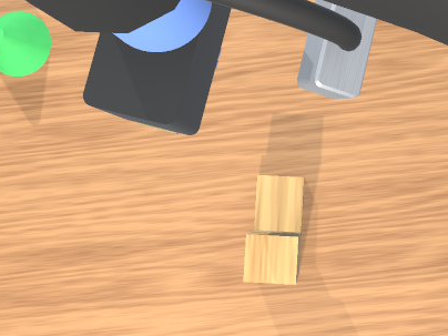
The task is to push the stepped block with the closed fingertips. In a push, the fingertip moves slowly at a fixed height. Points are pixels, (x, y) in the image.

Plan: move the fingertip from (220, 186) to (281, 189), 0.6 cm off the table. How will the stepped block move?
It slides, and turns clockwise by about 30° (seen from above).
